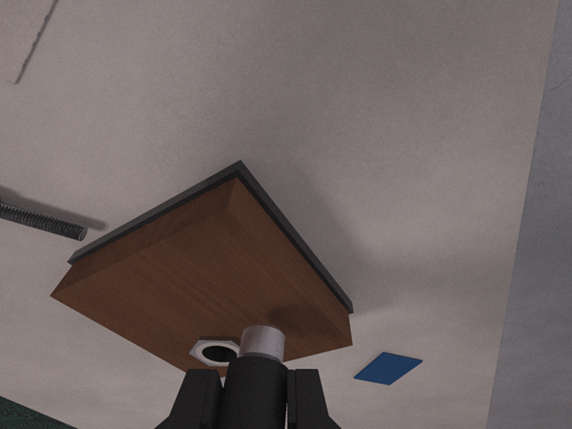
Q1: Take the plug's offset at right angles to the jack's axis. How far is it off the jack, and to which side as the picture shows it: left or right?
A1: 16.5 mm to the right

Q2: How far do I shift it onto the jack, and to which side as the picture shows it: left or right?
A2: 16.5 mm to the left

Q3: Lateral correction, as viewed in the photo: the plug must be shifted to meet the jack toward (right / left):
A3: Left

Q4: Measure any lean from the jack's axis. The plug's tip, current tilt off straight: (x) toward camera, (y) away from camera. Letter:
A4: x

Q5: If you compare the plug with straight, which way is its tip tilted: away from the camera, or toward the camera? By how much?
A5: Toward the camera, 3.3 degrees

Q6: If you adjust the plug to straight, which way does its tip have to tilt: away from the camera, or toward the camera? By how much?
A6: Away from the camera, 3.3 degrees

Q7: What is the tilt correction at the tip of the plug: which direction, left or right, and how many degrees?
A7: Left, 2.9°

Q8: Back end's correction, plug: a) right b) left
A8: a

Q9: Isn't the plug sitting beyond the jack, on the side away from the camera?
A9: No
